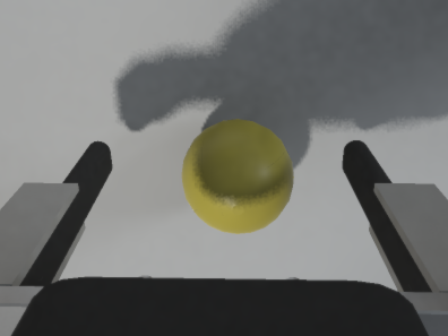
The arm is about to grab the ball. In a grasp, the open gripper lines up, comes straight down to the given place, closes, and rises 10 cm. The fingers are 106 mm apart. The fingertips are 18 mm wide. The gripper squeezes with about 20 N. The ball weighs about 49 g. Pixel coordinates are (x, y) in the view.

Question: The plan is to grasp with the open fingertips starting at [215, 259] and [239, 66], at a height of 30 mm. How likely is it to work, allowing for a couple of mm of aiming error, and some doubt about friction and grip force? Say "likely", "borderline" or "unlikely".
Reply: likely
